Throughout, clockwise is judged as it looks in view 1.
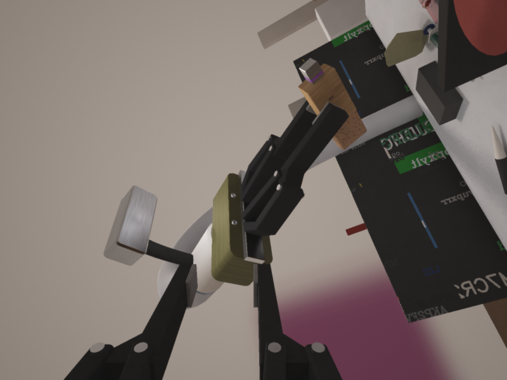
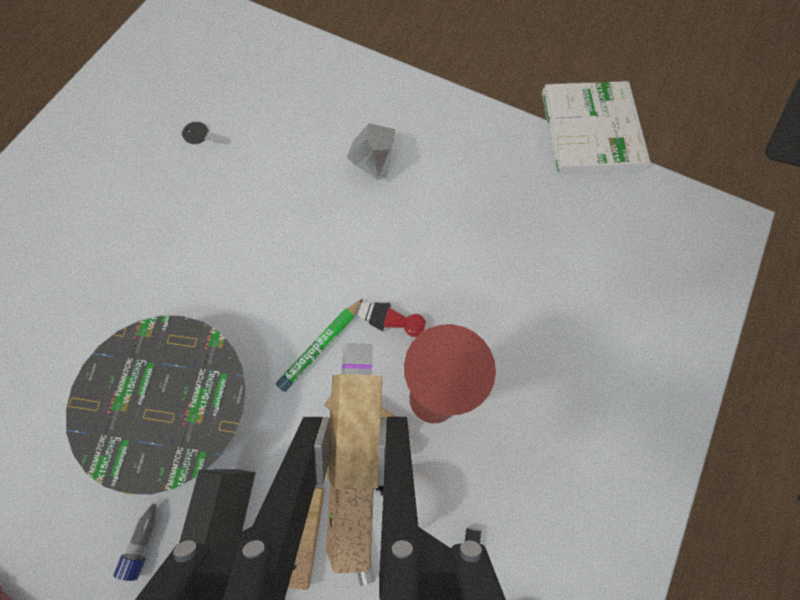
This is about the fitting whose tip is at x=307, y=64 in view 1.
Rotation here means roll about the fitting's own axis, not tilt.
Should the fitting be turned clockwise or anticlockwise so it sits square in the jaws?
Clockwise

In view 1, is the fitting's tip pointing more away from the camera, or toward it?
Toward

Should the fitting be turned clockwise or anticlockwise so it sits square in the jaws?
Clockwise
